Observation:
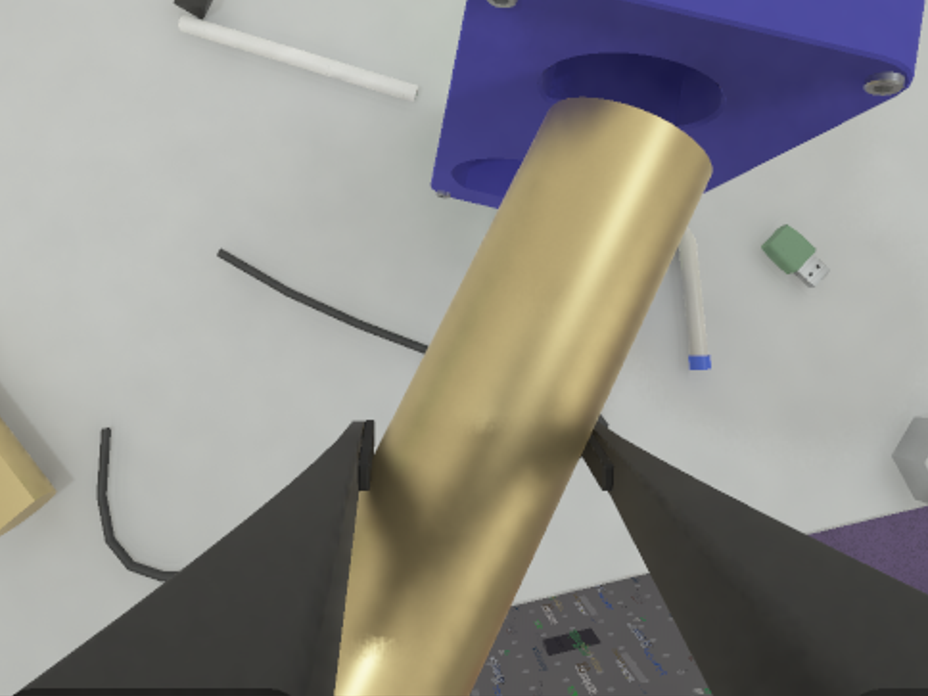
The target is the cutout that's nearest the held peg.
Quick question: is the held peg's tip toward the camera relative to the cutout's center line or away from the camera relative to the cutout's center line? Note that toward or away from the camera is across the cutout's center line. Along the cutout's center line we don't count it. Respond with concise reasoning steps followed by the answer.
Tip at [625, 146], cutout at [627, 97]
Gap along the axis ≈ 12.1 mm
Pushed straight in, it lands at [637, 87]
Its miss has a component of 11.3 px toward the camera
Scale that way ≈ 2.22 px/mm
Offset = 11.3 / 2.22 = 5.1 mm
Final answer: toward

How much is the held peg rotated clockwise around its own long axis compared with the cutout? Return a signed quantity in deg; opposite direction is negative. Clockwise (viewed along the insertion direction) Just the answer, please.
-1

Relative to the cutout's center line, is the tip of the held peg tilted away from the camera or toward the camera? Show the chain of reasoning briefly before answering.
If it were straight, the held peg would be seen about 70° from end-on
It's seen about 66° from end-on
Its rear end leans 70 - 66 = 4° toward the camera, so its tip points away from the camera
Final answer: away

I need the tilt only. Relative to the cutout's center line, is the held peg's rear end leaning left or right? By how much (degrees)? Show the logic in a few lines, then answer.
Tip at [625, 146]
50 mm back along its center line: [510, 383]
If it were straight, that would be at [572, 406]
The difference has a component of 65.0 px left
At about 5.68 px/mm, that's 65.0 / 5.68 = 11.4 mm
Its rear end leans asin(11.4 / 50) = 13° that way, so its tip points right
Final answer: left, 13°

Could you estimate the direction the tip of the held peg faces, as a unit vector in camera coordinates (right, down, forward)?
[0.46, -0.88, 0.12]

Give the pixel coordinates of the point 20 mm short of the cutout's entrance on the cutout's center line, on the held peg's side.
[607, 191]
